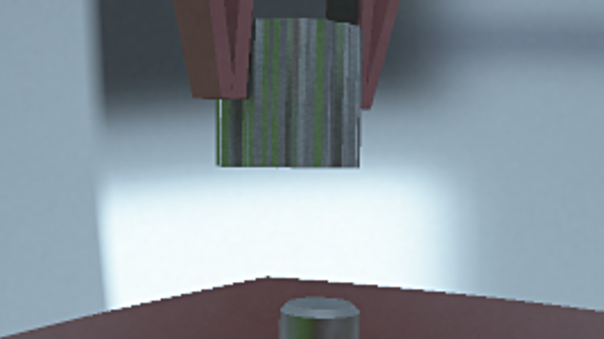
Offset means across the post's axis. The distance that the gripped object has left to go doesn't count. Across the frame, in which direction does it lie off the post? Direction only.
left

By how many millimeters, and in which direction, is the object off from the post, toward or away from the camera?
29.9 mm away from the camera

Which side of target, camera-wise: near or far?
Far.

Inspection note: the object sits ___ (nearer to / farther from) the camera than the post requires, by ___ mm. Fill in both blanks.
Farther from, 29.9 mm
